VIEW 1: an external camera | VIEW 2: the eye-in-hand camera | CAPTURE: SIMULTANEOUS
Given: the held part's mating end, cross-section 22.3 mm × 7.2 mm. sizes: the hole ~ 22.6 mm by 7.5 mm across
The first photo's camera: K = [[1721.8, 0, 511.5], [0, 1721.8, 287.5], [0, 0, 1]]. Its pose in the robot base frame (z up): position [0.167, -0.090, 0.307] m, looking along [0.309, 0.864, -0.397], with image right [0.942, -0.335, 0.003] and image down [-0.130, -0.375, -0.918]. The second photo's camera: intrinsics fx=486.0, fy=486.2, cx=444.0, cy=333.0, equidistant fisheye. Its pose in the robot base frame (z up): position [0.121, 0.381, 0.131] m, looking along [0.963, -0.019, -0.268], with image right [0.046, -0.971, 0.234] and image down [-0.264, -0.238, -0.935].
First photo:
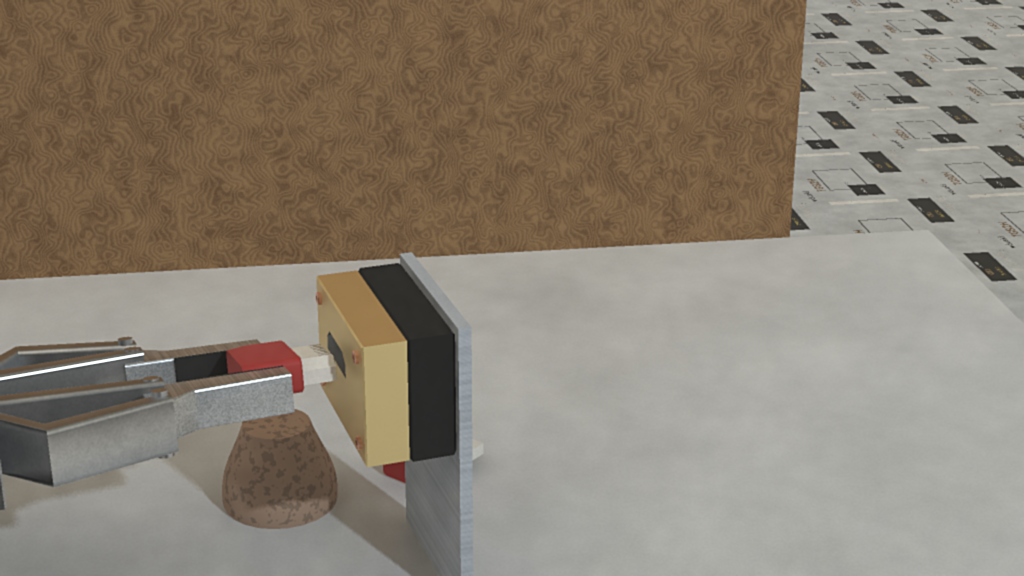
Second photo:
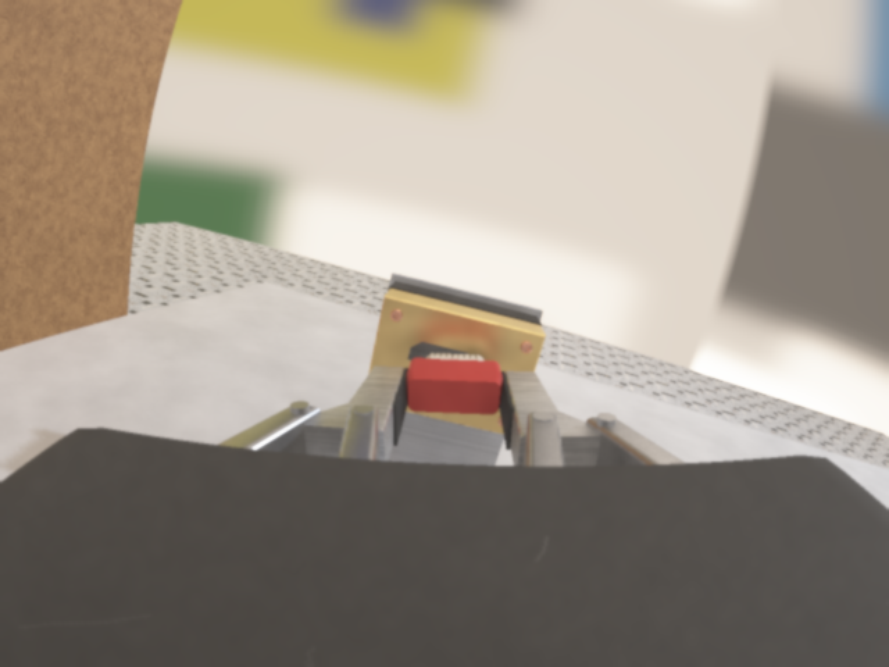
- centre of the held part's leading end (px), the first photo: (327, 360)
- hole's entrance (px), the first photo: (336, 352)
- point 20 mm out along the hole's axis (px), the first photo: (271, 361)
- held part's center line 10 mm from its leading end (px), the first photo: (295, 365)
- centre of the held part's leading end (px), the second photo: (455, 364)
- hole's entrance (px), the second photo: (442, 357)
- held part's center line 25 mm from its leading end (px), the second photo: (453, 392)
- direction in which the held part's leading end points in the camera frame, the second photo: [0.03, -0.26, 0.96]
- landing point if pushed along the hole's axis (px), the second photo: (455, 360)
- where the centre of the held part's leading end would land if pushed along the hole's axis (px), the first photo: (339, 358)
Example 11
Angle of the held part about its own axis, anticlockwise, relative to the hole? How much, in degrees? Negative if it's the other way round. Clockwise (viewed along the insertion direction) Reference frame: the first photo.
12
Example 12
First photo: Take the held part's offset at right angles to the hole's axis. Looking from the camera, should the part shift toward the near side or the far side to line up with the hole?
Far side
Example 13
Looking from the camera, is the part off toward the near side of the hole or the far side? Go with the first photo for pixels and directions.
Near side
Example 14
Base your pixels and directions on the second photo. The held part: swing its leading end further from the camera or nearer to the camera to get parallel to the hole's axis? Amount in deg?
0°
